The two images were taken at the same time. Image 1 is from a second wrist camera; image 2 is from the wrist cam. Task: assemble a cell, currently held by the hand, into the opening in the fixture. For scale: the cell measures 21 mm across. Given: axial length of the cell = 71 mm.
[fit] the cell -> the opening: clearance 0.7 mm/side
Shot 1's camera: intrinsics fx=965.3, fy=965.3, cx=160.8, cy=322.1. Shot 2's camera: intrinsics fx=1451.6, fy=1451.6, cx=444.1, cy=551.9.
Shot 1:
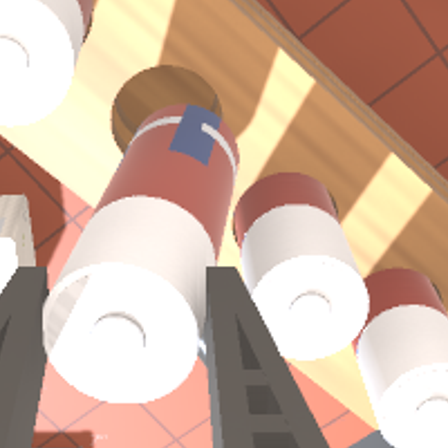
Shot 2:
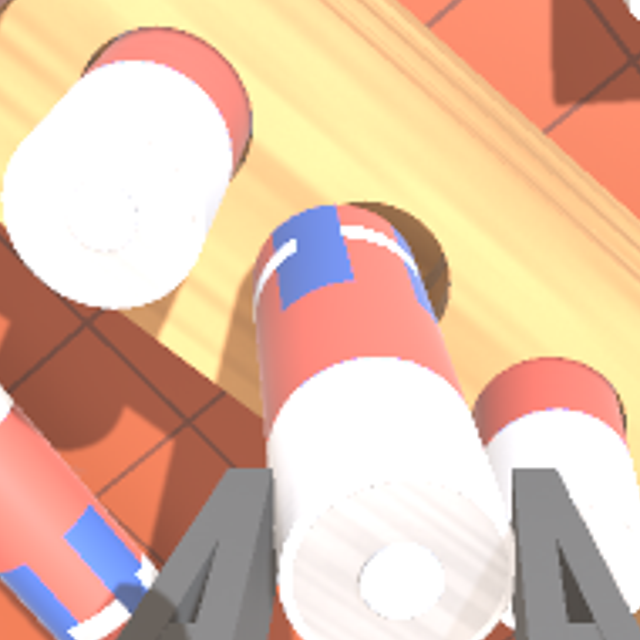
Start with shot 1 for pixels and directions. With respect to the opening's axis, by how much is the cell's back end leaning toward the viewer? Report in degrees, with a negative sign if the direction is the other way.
1
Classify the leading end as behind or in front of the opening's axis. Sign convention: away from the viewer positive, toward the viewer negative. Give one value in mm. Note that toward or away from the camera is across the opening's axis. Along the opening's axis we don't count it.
3.9
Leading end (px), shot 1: (184, 157)
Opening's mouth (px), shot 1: (166, 121)
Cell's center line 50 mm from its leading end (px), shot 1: (143, 270)
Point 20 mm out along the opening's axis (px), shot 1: (167, 155)
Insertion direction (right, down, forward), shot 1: [0.00, -0.49, 0.87]
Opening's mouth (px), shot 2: (367, 283)
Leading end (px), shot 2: (335, 284)
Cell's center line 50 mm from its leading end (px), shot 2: (376, 469)
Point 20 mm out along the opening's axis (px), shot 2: (359, 341)
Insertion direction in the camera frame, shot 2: [0.00, -0.52, 0.86]
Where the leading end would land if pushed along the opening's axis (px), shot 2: (340, 256)
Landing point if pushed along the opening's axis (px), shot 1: (183, 139)
